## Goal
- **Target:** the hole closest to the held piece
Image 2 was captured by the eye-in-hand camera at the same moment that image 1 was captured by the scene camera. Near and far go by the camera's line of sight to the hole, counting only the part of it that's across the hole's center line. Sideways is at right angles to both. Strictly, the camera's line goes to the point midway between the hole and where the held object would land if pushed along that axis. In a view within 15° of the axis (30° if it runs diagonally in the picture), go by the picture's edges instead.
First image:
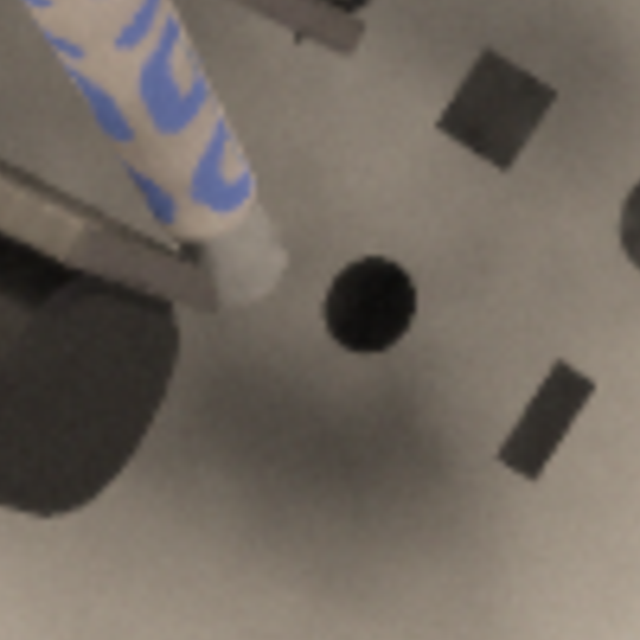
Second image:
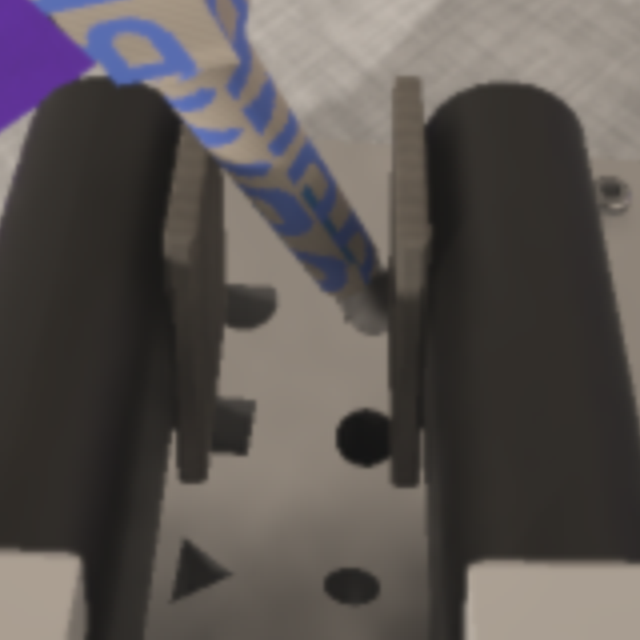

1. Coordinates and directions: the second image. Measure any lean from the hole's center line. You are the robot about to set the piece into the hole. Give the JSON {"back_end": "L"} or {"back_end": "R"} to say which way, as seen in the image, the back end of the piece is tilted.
{"back_end": "L"}
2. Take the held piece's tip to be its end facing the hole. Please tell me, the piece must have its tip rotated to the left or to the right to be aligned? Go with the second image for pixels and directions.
To the left.
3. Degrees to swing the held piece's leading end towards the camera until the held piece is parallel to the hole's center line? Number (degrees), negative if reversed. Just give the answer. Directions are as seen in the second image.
7
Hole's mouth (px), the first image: (370, 305)
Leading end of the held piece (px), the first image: (242, 268)
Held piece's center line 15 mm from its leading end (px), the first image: (159, 111)
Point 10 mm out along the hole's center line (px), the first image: (301, 271)
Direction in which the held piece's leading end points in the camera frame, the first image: [0.14, 0.65, 0.74]
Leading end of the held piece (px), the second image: (378, 308)
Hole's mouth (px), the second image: (366, 437)
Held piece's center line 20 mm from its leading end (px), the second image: (282, 173)
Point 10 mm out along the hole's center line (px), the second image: (364, 365)
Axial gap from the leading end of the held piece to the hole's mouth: 17.1 mm
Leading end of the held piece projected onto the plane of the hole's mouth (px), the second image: (379, 435)
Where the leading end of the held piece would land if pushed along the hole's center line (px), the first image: (361, 325)
